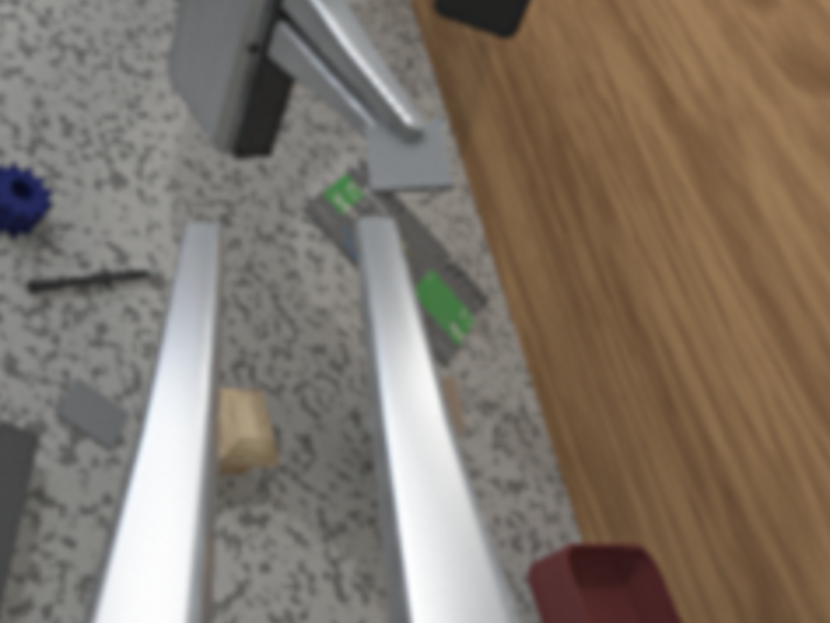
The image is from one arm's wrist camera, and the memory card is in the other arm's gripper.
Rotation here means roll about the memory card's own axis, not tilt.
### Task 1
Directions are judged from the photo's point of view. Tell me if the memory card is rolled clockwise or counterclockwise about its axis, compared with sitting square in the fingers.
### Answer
Counterclockwise
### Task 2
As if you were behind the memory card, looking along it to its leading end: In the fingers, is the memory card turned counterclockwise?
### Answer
No
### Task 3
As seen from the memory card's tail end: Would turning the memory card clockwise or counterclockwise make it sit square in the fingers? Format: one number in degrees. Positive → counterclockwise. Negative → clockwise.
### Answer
19
